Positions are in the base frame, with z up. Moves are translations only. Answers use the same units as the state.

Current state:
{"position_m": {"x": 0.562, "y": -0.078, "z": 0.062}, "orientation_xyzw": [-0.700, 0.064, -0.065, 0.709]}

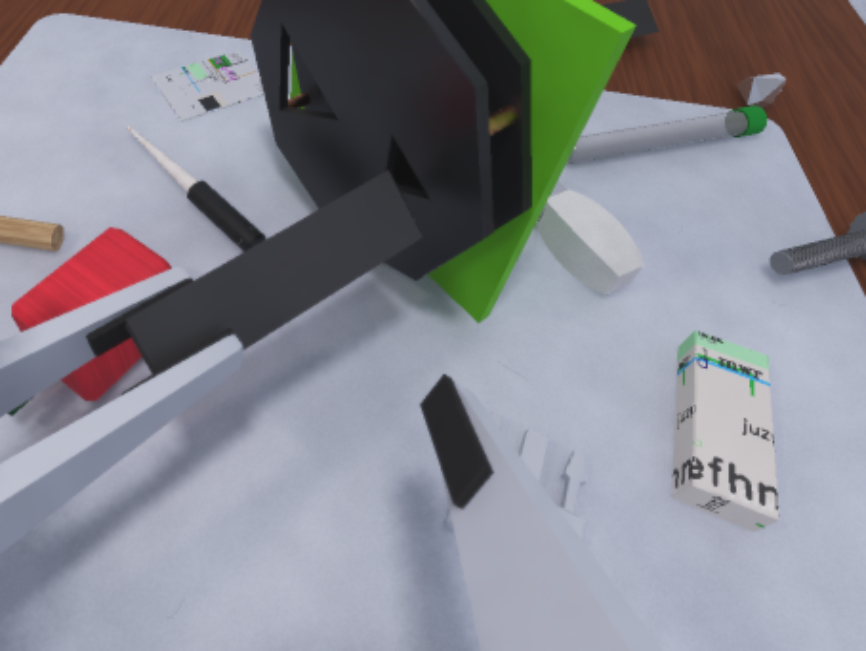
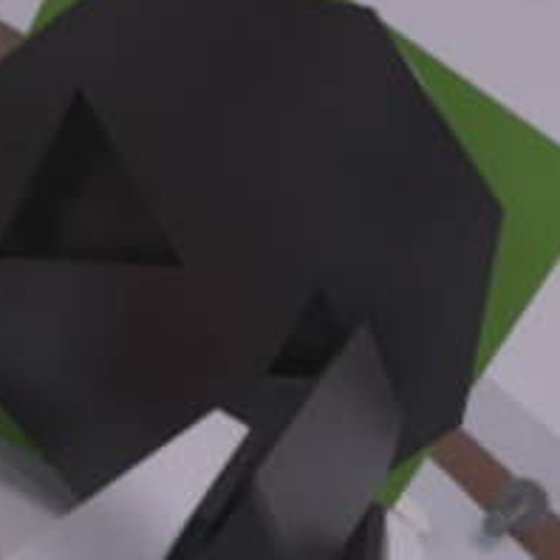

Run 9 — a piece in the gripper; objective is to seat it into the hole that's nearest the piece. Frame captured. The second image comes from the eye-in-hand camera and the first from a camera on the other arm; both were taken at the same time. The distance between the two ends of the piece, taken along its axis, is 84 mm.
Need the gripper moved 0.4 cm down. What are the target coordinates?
{"x": 0.562, "y": -0.078, "z": 0.058}
